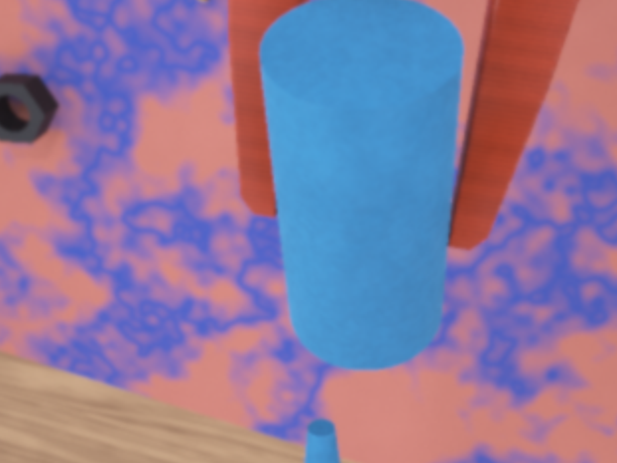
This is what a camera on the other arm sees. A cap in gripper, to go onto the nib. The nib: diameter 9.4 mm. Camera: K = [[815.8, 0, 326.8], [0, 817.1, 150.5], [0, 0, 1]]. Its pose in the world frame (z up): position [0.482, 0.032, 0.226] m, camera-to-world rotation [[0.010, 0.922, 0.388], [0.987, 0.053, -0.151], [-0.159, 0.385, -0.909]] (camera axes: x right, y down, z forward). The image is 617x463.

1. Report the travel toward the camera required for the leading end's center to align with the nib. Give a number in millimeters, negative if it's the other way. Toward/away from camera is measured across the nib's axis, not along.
-0.2
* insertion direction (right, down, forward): [0.02, 0.95, 0.31]
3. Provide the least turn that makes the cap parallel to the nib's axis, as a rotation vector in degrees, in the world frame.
[0, -23, 3]
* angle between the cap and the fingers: 30°
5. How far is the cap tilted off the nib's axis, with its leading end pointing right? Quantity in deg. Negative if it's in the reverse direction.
1
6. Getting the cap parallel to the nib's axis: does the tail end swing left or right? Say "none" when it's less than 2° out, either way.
none
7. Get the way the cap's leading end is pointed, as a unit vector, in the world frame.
[0.95, -0.02, -0.32]
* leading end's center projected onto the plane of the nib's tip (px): [366, 427]
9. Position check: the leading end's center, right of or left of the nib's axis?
right
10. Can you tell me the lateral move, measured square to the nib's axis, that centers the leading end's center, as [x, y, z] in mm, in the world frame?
[0.1, -4.5, 0.5]
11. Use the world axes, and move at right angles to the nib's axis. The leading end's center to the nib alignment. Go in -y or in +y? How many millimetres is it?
-y, 4.5 mm
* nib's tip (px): [321, 427]
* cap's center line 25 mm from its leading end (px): [362, 98]
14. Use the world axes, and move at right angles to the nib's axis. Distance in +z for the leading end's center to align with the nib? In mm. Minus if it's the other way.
0.5
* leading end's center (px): [365, 307]
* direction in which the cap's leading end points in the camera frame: [0.04, 0.75, 0.66]
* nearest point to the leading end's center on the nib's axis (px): [317, 306]
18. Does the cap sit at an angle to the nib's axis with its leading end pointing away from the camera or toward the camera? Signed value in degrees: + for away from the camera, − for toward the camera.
23
